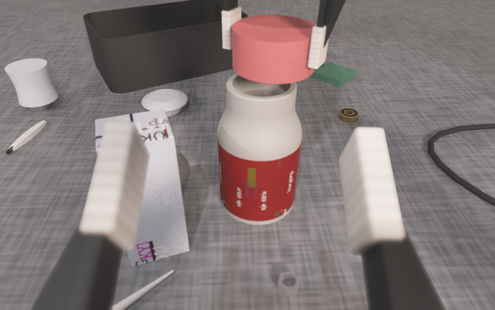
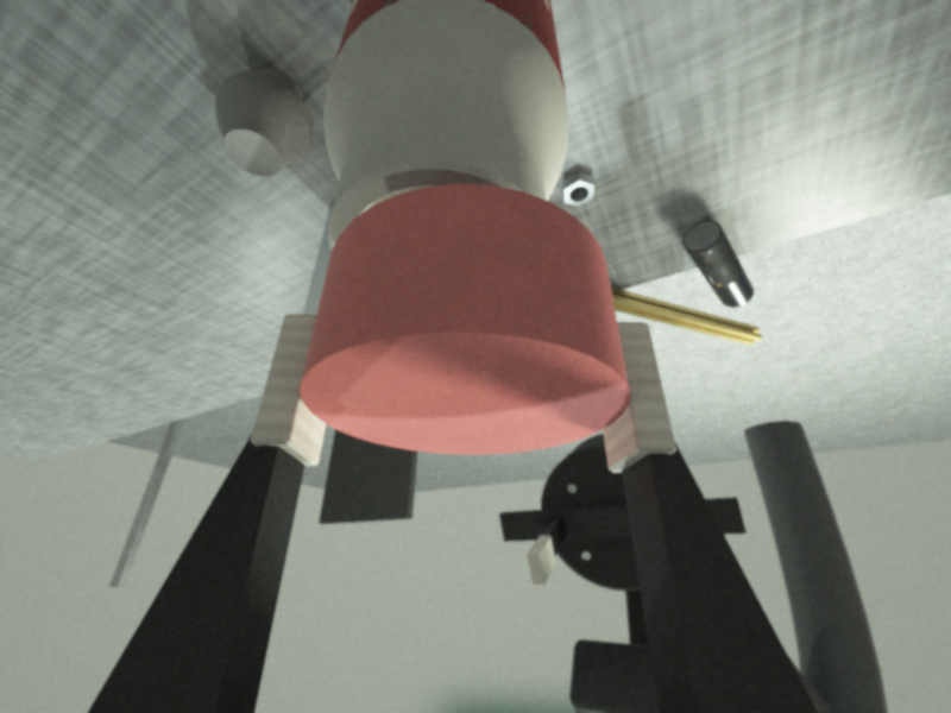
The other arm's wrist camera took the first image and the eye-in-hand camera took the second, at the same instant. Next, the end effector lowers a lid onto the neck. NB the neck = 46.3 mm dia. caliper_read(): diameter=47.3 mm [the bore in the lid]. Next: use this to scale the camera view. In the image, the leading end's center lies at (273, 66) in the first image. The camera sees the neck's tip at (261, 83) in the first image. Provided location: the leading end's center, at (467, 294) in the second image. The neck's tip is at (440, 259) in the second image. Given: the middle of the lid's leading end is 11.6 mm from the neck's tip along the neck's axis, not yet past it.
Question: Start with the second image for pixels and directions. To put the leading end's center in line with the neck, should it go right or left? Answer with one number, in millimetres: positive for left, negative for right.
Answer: 6
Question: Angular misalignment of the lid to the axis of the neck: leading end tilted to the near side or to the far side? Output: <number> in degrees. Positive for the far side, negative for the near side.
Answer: 0
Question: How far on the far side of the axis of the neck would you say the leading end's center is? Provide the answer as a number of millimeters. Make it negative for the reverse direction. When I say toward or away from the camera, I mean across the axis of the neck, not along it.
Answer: -4
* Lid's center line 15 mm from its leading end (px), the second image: (466, 363)
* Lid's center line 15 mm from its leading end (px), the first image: (274, 42)
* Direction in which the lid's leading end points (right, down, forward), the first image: [-0.01, 0.80, 0.60]
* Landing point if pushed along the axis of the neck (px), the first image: (272, 83)
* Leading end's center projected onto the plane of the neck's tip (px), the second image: (468, 248)
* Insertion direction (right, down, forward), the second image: [0.02, -0.88, 0.47]
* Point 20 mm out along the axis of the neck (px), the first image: (262, 53)
